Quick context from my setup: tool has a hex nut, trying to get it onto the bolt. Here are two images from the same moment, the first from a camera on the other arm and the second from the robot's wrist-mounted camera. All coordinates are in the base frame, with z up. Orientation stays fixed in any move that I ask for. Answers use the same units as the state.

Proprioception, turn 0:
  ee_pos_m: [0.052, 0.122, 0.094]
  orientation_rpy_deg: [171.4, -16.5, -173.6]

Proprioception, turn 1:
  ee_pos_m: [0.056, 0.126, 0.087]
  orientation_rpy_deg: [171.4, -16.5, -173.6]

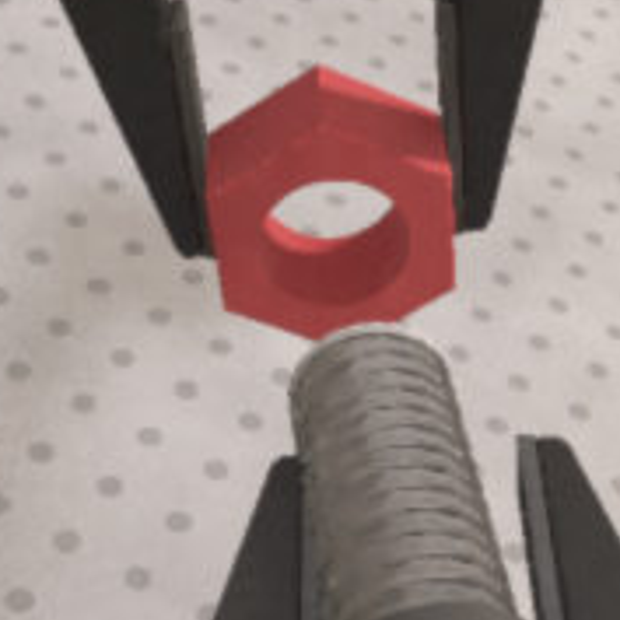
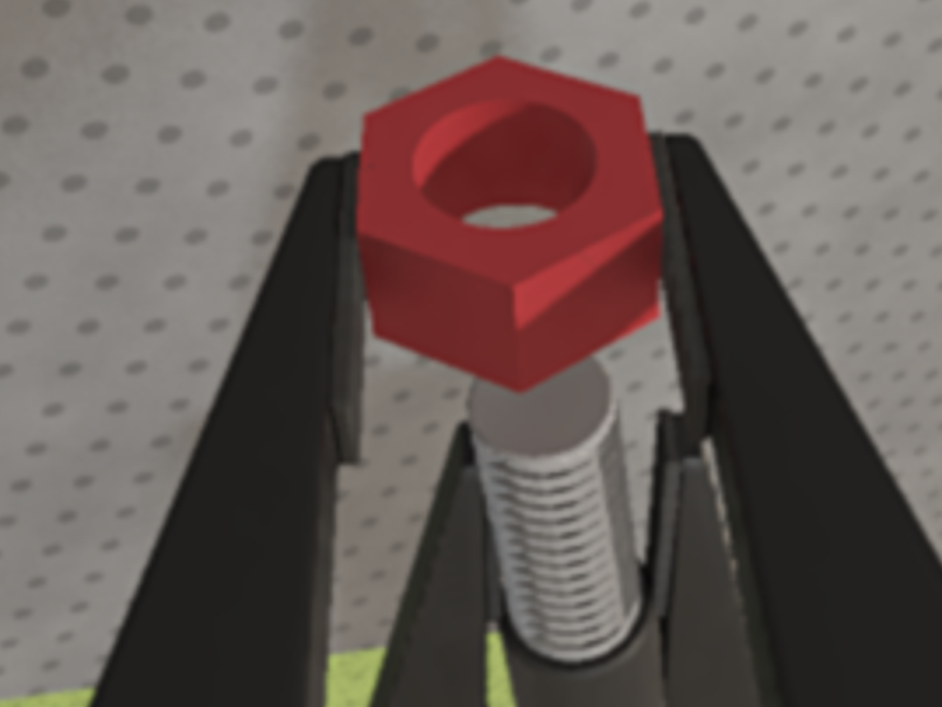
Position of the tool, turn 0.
[0.052, 0.122, 0.094]

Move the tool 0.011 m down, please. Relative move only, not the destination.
[0.000, 0.000, -0.011]
